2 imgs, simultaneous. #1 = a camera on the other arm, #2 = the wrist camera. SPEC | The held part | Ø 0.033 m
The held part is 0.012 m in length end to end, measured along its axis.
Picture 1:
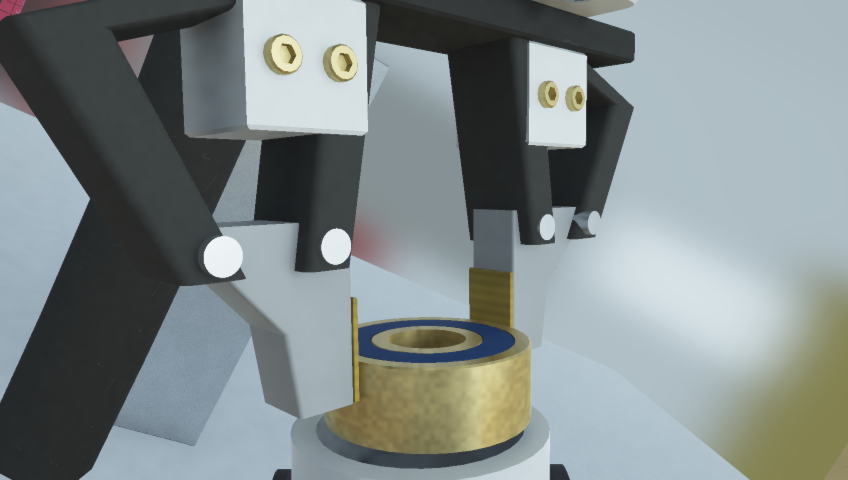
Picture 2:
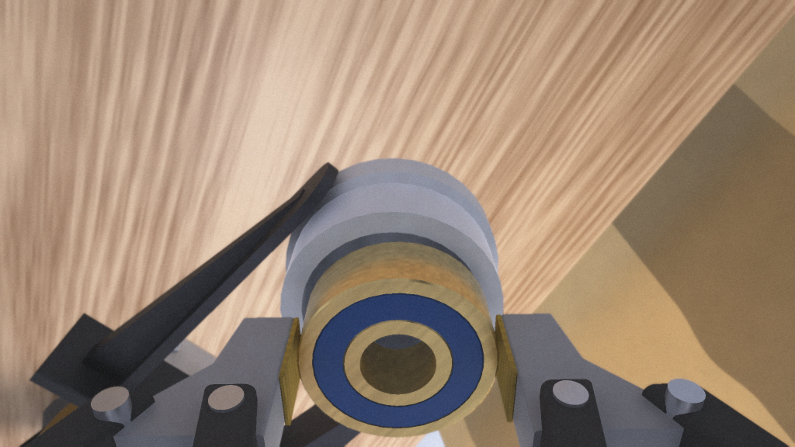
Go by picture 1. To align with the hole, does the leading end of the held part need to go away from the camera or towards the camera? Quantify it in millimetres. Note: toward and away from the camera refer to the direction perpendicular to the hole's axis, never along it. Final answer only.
0 mm

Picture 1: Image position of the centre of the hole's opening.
[420, 422]

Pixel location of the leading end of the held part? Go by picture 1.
[427, 410]

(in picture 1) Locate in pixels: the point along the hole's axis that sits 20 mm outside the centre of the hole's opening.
[419, 300]

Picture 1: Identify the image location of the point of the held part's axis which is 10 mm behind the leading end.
[427, 350]

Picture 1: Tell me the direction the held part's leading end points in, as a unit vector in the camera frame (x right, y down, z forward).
[0.01, 1.00, 0.09]

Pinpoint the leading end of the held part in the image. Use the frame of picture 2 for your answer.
[397, 321]

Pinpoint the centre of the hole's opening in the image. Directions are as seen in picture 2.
[392, 312]

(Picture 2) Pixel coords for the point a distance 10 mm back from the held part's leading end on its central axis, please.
[398, 357]

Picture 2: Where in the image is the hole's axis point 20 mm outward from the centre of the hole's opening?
[392, 388]

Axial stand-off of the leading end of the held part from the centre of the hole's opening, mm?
2 mm

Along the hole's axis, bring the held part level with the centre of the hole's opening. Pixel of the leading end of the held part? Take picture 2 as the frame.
[397, 315]

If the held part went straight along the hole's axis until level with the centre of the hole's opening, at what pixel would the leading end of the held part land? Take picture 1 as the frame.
[427, 422]
